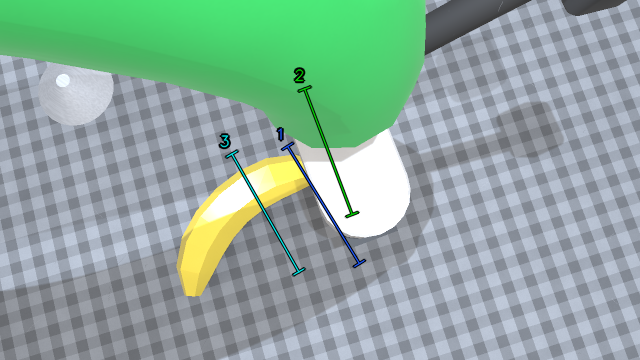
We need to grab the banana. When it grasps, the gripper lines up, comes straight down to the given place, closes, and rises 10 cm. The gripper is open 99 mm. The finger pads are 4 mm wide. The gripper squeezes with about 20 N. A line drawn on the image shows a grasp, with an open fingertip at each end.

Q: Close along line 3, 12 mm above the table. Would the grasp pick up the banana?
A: Yes.
